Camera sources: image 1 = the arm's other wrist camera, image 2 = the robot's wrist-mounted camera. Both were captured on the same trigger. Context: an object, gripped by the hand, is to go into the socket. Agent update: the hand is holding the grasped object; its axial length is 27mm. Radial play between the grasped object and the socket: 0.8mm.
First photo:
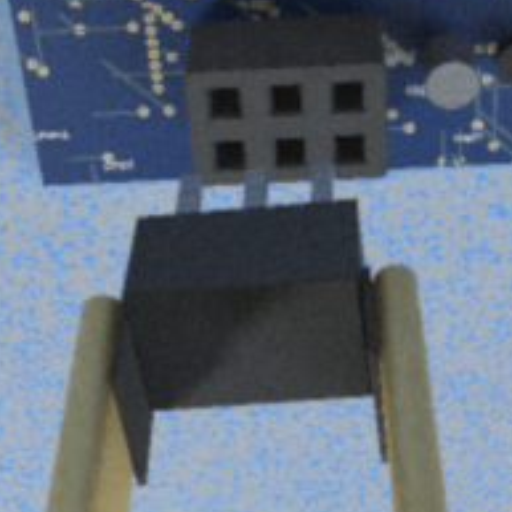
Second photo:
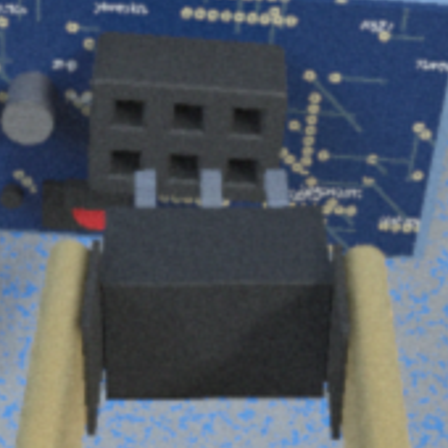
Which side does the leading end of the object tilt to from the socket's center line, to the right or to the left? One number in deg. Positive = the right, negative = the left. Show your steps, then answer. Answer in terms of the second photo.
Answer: Leading end at (210,205)
20 mm back along its center line: (214,304)
If it were straight, that would be at (208,305)
The difference has a component of 5.8 px to the right
At about 8.75 px/mm, that's 5.8 / 8.75 = 0.7 mm
Its tail end leans asin(0.7 / 20) = 2° that way, so its leading end points to the left
Final answer: -2
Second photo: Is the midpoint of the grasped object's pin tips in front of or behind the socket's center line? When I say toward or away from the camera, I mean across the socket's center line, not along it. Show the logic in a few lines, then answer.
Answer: The second photo: leading end at (210,205), socket at (185,144)
The first photo: leading end at (261,204), socket at (288,126)
Let g be the gap along the axis, d the offset away from the second photo's camera, and s the offset to the right in the second photo
s ≈ 3.4 mm
In the second photo it looks 7.5 mm out along the axis: 0.54 g + 0.84 d - 0.01 s = 7.5
In the first photo it looks 9.5 mm out along the axis: 0.52 g - 0.85 d + 0.09 s = 9.5
Solving: g = 15.8 mm, d = -1.2 mm
Final answer: in front
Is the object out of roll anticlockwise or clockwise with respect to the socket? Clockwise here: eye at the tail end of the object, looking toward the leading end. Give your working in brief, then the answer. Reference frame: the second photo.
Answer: Across its leading end, its midline runs from (136,205) to (283,204)
Matched to the socket, that would run from (136,201) to (282,208)
So it's rolled about 4° anticlockwise
Final answer: anticlockwise
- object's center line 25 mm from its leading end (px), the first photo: (251,336)
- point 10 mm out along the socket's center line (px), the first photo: (288,167)
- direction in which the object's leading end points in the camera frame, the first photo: [0.04, -0.60, 0.80]
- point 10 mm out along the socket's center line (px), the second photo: (184,186)
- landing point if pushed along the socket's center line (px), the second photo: (211,137)
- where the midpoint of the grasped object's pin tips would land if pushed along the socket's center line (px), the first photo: (263,137)
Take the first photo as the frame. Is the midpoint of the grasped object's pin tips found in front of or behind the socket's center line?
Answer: behind
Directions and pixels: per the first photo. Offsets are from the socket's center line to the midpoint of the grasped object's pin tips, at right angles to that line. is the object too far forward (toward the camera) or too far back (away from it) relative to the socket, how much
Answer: too far back, 1.7 mm
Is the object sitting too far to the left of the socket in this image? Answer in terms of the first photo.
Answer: Yes
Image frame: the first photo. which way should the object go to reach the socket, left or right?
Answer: right
